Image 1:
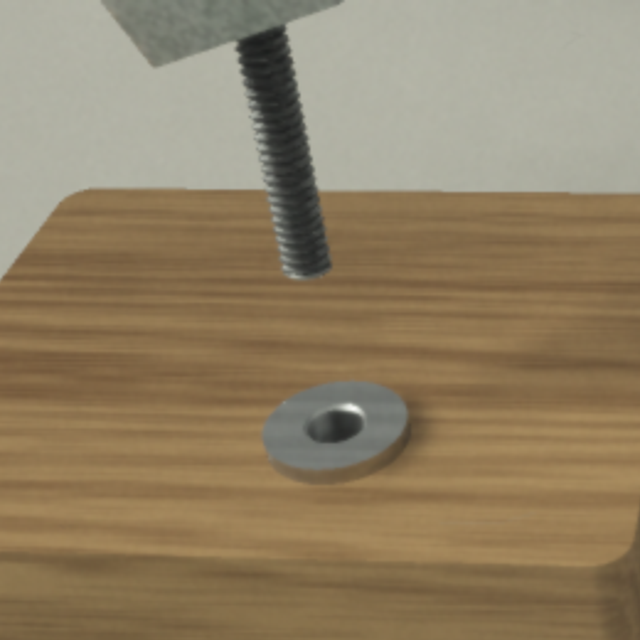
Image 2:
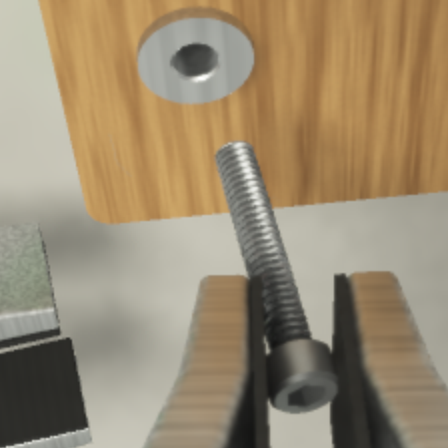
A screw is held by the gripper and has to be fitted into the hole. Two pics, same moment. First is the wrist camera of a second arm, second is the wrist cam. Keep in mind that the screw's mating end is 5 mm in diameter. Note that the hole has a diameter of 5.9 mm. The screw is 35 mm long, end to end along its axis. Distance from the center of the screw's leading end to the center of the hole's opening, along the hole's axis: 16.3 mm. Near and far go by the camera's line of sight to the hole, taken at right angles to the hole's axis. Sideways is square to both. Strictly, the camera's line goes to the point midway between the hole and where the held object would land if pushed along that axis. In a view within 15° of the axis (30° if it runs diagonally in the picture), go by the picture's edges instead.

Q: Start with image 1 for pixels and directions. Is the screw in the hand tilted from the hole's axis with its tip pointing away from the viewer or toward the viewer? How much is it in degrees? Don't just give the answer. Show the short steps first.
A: Tip at (308, 270)
20 mm back along its center line: (267, 67)
If it were straight, that would be at (256, 79)
The difference has a component of 12.3 px away from the viewer
At about 4.79 px/mm, that's 12.3 / 4.79 = 2.6 mm
Its rear end leans asin(2.6 / 20) = 7° that way, so its tip points toward the viewer
Final answer: Toward, 7°

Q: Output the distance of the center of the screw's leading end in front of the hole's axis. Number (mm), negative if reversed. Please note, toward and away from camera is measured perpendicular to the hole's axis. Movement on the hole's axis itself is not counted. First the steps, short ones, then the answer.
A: Image 1: tip at (308, 270), hole at (335, 423)
Image 2: tip at (233, 153), hole at (195, 62)
Let g be the gap along the axis, d the offset away from image 1's camera, and s the offset to the right in image 1
s ≈ 1.5 mm
In image 1 it looks 15.2 mm out along the axis: 0.81 g + 0.59 d = 15.2
In image 2 it looks 3.7 mm across the axis (right is positive): 0.91 d + 0.42 s = 3.7
Solving: g = 16.3 mm, d = 3.4 mm
Final answer: -3.4
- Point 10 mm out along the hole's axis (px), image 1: (313, 345)
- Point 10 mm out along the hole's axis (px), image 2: (200, 118)
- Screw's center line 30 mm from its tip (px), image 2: (294, 357)
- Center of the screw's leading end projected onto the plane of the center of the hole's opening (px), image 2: (224, 59)
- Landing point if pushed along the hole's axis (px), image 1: (344, 402)
